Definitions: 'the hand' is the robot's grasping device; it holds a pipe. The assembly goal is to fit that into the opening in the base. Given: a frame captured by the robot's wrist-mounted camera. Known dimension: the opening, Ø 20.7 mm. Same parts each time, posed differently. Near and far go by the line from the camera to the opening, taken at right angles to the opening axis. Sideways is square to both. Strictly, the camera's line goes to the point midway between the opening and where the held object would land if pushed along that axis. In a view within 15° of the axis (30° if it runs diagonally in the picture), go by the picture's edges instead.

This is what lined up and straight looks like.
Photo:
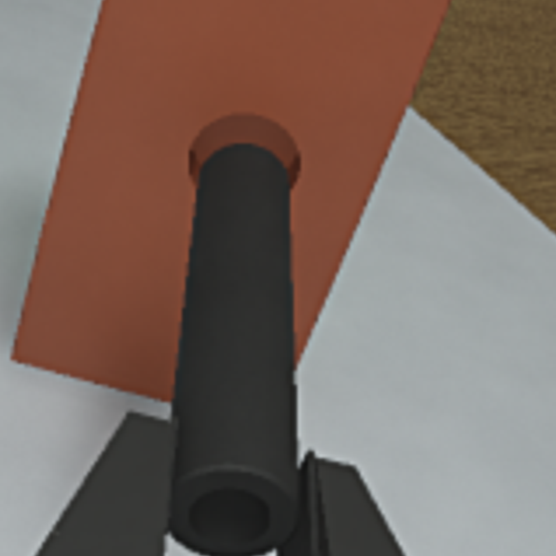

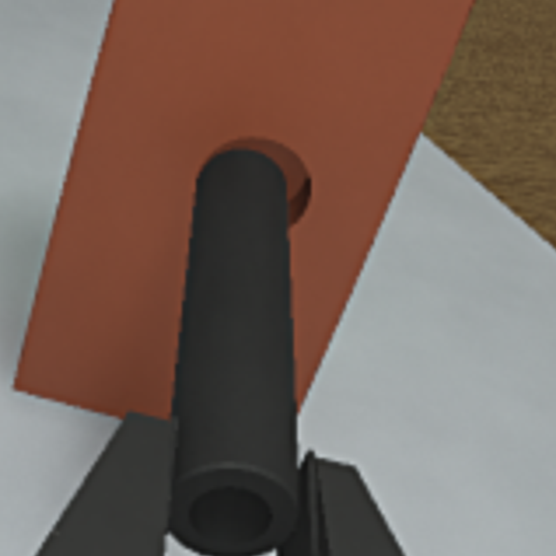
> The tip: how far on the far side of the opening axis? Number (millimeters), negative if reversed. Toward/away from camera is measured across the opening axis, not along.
-0.3

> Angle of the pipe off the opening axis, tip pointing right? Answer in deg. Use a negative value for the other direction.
0.0

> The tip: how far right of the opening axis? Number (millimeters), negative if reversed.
-2.2

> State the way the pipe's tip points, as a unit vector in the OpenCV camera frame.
[0.00, -0.47, 0.88]

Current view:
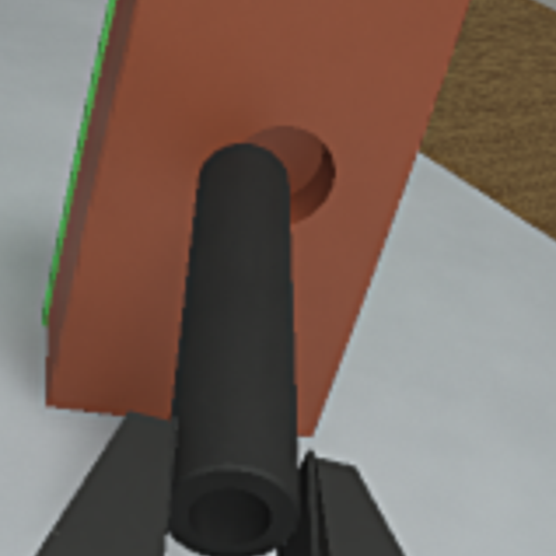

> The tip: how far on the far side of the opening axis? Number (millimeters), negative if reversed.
-3.7

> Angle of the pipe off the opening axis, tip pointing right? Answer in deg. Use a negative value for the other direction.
9.2

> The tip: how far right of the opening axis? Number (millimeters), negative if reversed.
-6.6

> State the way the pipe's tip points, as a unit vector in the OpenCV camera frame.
[0.01, -0.49, 0.87]

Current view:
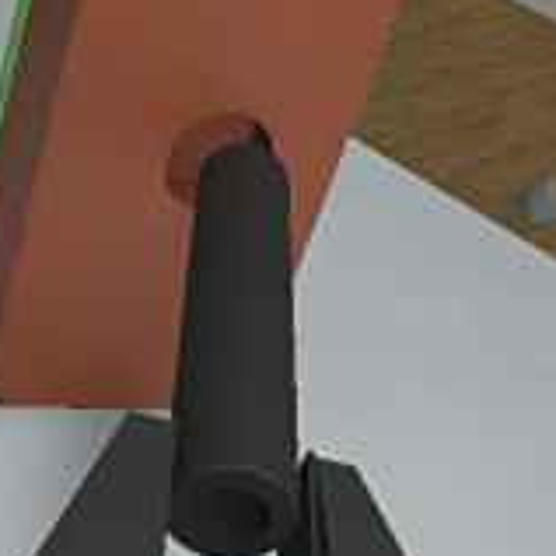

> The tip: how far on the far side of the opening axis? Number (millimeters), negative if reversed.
2.6

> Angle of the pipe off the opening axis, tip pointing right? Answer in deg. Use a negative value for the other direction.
16.1

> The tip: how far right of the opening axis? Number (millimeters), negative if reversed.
1.4

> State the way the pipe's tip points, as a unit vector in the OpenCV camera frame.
[0.01, -0.49, 0.87]

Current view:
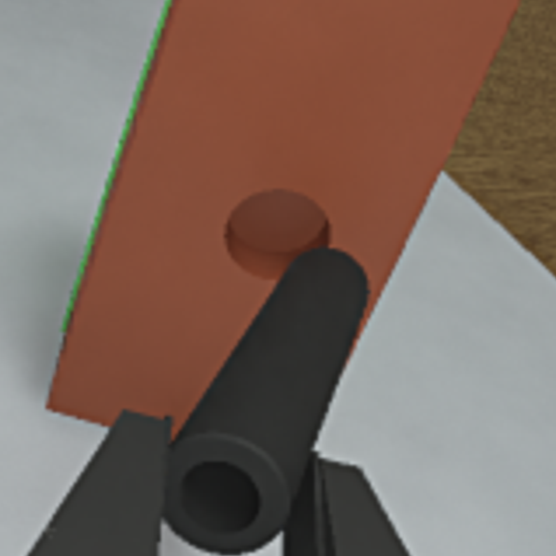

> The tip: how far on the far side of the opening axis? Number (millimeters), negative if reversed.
2.9

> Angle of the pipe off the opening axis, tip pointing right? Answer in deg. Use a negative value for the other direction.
10.6

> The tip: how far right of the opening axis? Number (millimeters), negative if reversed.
8.5

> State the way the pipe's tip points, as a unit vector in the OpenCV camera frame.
[0.21, -0.22, 0.95]

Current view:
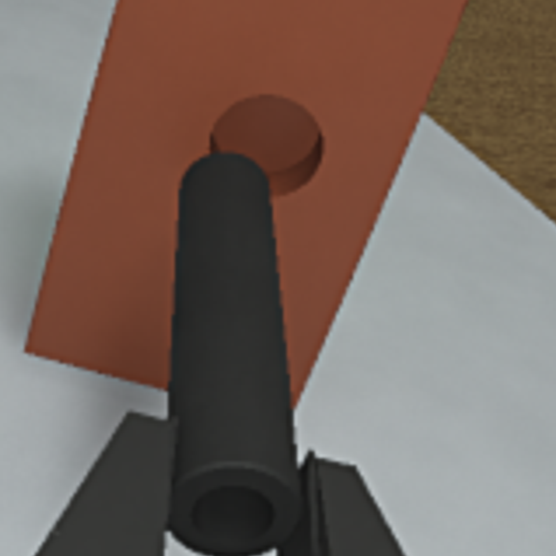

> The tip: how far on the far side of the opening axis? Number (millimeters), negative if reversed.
6.4

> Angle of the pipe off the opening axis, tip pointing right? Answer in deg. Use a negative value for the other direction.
-2.3

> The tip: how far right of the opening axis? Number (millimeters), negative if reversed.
-7.2

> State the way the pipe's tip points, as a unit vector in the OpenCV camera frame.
[-0.03, -0.46, 0.89]

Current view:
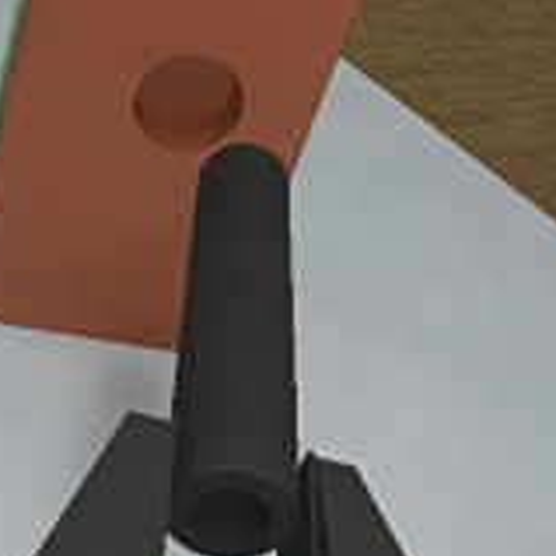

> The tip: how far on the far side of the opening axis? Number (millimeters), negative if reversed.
9.2

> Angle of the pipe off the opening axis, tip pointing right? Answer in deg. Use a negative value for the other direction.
7.8

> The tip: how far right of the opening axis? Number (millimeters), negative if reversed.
6.6

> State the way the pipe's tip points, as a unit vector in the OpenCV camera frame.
[0.01, -0.49, 0.87]

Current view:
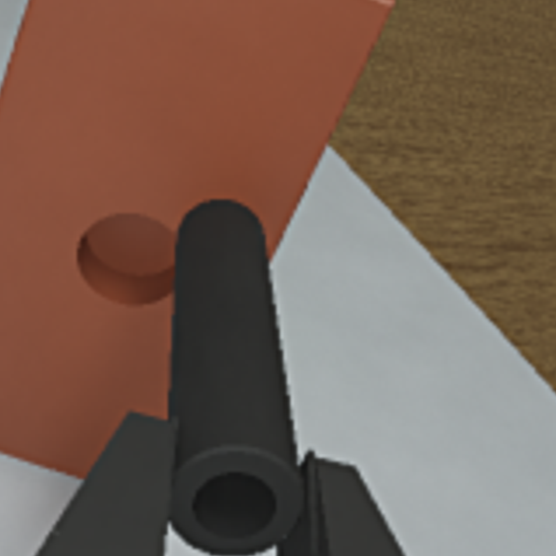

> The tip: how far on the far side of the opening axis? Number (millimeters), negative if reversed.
-8.9

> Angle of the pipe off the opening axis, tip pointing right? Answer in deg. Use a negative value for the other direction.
-2.0

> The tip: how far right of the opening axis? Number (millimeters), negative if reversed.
15.9

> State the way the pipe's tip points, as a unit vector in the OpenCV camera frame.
[-0.05, -0.34, 0.94]
